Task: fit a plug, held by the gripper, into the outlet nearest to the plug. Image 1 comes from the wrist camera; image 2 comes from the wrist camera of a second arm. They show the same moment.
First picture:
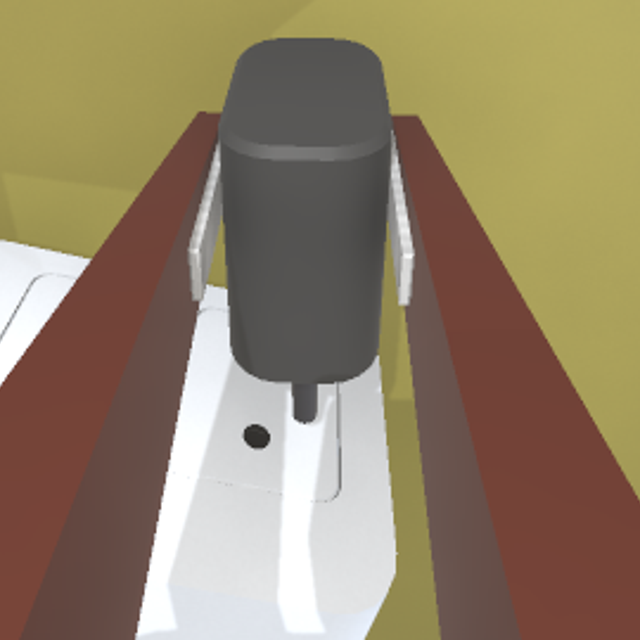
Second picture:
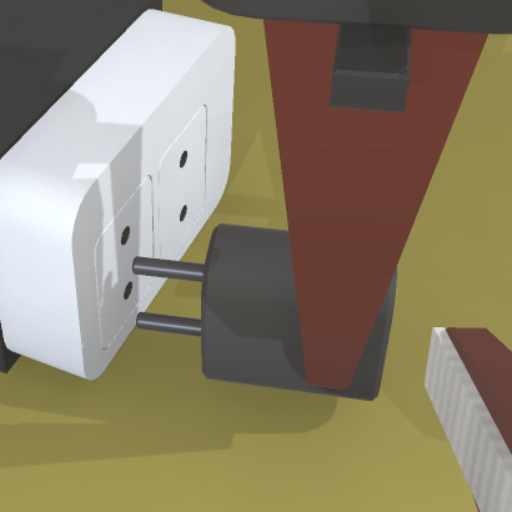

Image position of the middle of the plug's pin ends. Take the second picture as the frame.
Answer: x=135, y=293
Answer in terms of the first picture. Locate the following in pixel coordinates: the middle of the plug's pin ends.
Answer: x=306, y=371
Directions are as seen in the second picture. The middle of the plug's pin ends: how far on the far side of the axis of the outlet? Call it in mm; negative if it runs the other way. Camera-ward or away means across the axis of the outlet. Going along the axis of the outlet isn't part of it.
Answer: -3.8
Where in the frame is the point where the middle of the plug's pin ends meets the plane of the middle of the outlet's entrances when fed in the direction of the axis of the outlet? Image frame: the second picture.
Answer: x=113, y=285
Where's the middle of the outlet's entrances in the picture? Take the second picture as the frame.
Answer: x=126, y=263
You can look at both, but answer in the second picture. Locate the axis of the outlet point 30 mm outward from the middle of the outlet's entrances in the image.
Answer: x=236, y=299
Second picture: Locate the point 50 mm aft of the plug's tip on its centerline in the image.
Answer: x=340, y=317
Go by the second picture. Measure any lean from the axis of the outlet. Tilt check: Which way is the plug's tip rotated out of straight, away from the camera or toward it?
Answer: The tip is rotated 9° toward the camera.
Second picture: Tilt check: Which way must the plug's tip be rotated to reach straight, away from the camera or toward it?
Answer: The tip must be rotated 9° away from the camera.
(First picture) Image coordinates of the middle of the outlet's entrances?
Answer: x=261, y=392
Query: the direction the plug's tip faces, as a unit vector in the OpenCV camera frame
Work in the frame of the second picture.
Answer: [-0.98, -0.11, 0.19]
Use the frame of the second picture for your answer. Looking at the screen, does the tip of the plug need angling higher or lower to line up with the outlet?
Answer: Higher
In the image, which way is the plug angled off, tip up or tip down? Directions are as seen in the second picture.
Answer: Tip down
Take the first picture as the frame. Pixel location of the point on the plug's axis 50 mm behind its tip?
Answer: x=307, y=144
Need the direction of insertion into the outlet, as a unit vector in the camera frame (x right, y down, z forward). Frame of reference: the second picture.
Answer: [-0.89, -0.29, 0.35]
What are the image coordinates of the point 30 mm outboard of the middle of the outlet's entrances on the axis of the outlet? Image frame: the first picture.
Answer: x=299, y=271
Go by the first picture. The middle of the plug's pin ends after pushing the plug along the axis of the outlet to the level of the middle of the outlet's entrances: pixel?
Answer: x=298, y=394
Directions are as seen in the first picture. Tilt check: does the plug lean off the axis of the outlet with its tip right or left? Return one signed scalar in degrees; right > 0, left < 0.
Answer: 14
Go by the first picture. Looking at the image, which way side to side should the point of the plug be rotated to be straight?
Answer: Left
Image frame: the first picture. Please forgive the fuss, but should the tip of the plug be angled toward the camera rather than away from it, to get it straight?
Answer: Yes
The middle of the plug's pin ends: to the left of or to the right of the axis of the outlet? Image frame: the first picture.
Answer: right
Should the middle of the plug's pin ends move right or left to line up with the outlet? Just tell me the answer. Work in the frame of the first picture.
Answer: left
